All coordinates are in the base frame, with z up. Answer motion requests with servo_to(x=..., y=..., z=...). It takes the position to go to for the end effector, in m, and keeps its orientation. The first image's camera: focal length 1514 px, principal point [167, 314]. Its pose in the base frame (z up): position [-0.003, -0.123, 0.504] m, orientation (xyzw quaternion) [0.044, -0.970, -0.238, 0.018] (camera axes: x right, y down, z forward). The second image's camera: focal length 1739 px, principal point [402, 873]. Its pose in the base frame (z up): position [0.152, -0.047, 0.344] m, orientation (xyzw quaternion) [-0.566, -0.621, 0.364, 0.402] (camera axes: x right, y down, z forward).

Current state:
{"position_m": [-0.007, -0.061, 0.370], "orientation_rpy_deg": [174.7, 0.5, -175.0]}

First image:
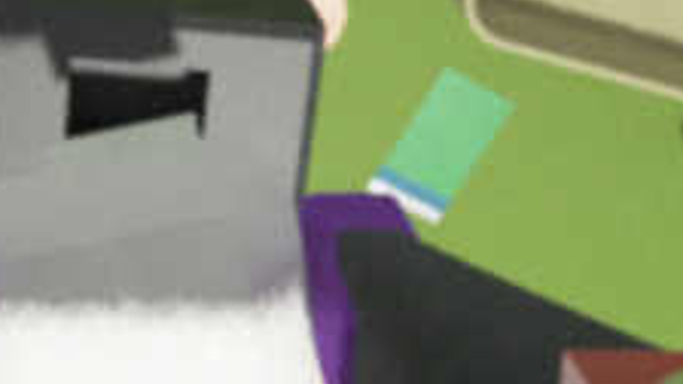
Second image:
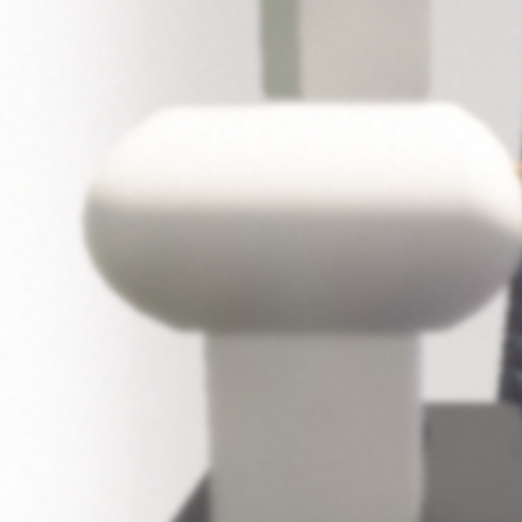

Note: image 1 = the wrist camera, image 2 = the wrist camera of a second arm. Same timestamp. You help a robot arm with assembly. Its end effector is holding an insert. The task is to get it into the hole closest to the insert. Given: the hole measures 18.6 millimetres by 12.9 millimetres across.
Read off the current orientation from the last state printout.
[174.7, 0.5, -175.0]
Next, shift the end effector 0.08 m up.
servo_to(x=-0.007, y=-0.061, z=0.450)
